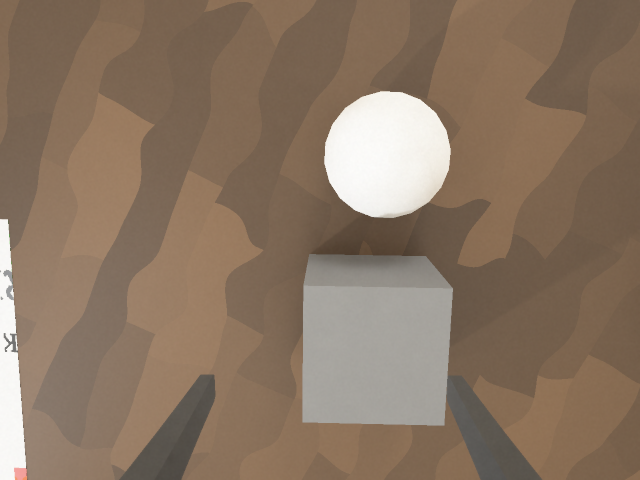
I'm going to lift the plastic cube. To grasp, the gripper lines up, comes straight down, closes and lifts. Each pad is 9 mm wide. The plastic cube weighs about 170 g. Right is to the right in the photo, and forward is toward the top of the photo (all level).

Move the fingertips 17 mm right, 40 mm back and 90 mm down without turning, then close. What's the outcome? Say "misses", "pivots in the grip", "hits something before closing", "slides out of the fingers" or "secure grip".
secure grip
